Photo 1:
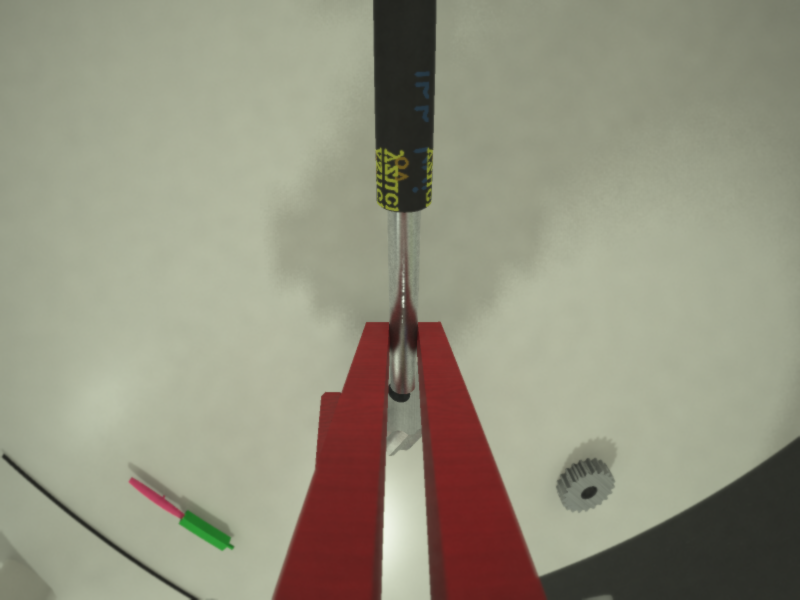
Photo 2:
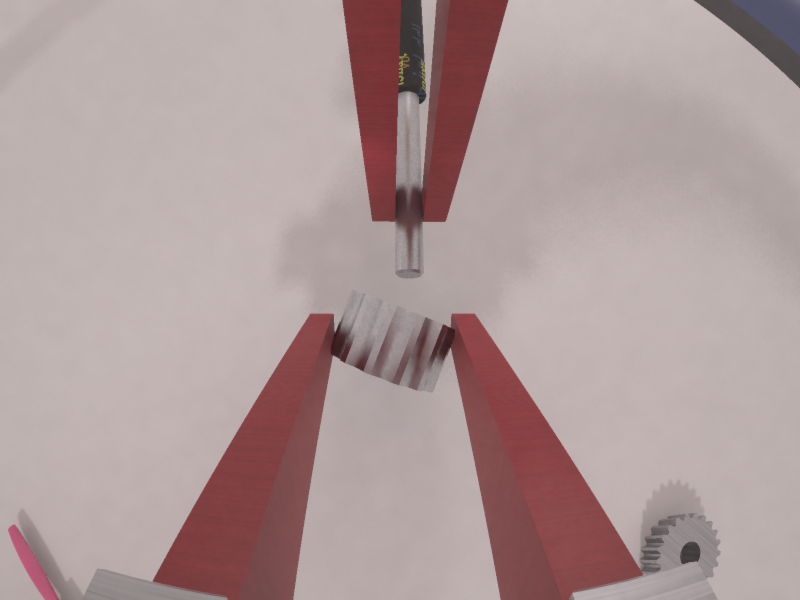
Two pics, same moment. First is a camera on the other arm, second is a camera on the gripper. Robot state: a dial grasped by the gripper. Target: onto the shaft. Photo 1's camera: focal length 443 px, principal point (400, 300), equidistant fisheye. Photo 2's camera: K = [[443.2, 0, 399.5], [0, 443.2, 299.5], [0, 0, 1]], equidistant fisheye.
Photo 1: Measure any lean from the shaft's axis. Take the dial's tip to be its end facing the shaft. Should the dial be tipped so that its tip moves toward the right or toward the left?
Its tip should move toward the left.

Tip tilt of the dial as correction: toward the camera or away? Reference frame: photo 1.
As correction, the tip should be tilted 11° away from the camera.

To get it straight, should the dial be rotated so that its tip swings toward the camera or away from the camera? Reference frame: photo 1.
Away from the camera

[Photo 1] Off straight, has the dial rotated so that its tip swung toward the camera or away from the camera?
Toward the camera

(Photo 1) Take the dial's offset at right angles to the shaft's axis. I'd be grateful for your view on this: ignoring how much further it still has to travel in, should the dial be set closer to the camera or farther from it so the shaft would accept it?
closer

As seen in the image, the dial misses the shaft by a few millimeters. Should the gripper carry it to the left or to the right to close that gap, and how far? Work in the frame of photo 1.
To the right, 1 mm

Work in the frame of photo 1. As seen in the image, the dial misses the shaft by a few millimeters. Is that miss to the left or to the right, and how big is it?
To the left, 1 mm

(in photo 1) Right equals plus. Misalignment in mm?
-1 mm
